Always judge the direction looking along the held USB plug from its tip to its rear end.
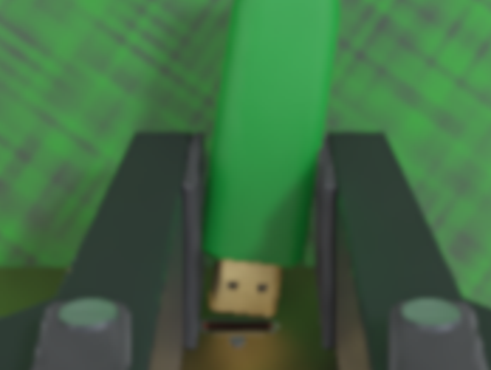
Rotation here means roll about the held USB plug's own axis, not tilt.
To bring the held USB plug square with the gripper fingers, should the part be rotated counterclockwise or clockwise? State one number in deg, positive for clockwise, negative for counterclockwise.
-8.6
